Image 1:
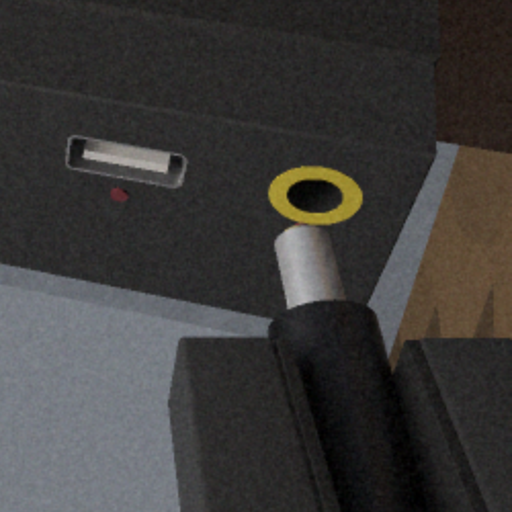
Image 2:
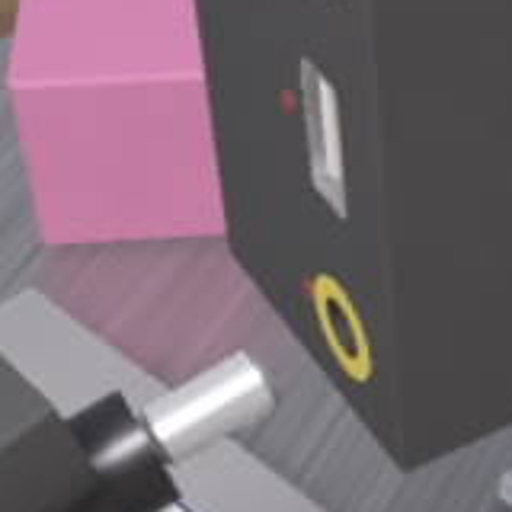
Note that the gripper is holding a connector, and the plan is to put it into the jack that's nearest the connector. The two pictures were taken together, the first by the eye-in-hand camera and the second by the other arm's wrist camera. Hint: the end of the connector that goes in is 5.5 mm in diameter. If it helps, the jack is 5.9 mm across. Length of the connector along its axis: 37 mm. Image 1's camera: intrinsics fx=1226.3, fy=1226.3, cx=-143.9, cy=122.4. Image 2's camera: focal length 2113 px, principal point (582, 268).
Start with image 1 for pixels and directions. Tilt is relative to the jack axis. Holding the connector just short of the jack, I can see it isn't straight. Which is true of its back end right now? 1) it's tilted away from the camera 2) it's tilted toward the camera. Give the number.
1
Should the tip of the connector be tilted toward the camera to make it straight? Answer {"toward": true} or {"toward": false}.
{"toward": false}
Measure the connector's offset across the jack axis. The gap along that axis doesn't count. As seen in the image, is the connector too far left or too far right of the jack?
Too far left
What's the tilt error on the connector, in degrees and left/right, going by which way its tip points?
13° left
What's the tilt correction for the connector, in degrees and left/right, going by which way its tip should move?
13° right
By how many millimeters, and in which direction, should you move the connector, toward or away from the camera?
3.6 mm away from the camera
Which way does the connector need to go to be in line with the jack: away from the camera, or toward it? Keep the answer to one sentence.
It needs to go away from the camera.
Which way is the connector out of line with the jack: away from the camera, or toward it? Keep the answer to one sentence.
It is out of line toward the camera.
